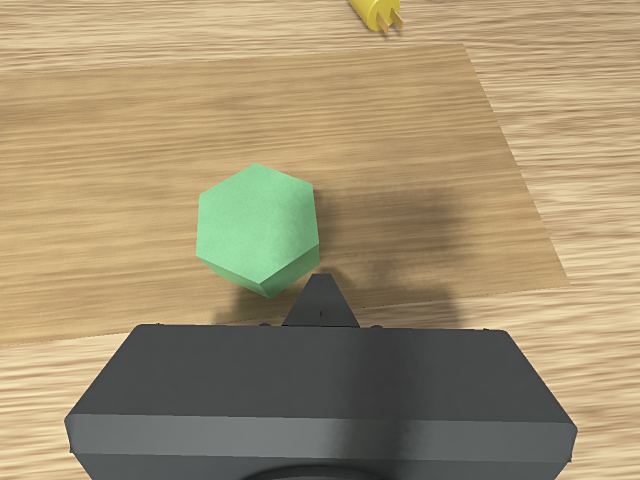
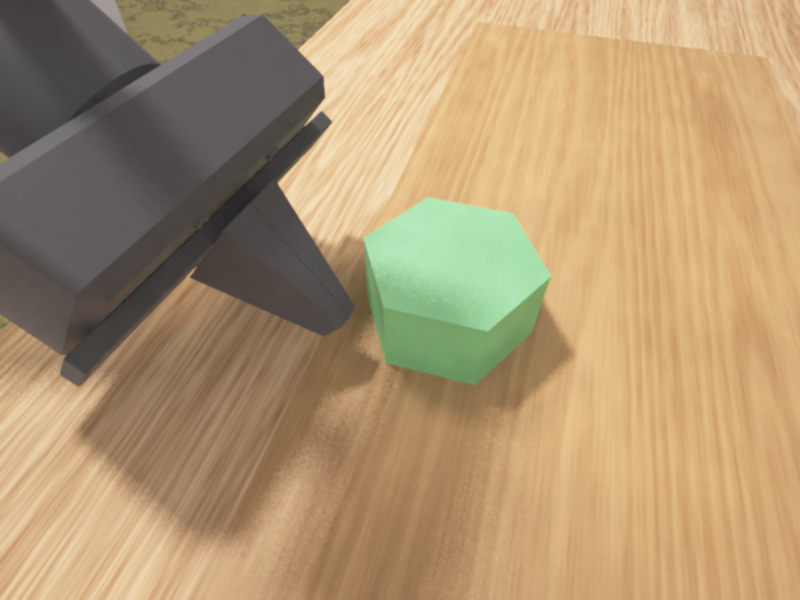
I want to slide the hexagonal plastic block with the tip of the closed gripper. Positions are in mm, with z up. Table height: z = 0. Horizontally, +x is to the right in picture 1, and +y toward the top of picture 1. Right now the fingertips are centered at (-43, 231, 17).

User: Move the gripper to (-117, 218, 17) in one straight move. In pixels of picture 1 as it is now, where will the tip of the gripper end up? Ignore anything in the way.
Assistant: (165, 312)

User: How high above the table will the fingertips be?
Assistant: 17 mm

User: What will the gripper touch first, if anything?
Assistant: The hexagonal plastic block

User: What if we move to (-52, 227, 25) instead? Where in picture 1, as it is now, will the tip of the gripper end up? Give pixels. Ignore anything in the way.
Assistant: (300, 290)

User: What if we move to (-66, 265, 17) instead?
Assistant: (278, 223)

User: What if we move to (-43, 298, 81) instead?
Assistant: (321, 73)

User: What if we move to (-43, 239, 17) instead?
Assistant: (321, 269)
